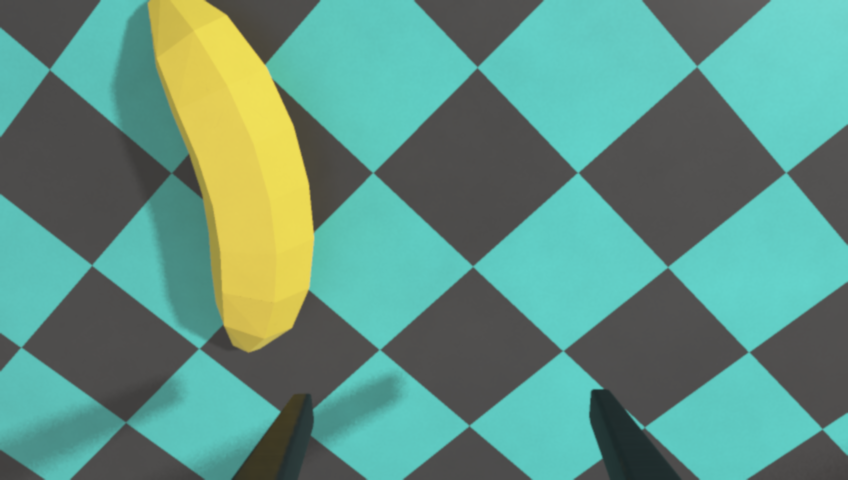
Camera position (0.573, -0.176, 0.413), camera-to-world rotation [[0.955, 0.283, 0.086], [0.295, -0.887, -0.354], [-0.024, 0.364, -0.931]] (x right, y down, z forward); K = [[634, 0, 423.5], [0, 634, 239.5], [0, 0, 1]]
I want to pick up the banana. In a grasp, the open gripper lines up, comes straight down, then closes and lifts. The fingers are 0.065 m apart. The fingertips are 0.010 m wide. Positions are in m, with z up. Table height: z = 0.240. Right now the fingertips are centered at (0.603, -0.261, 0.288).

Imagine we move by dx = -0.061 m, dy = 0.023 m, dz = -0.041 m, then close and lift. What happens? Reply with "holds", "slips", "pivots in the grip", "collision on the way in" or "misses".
holds
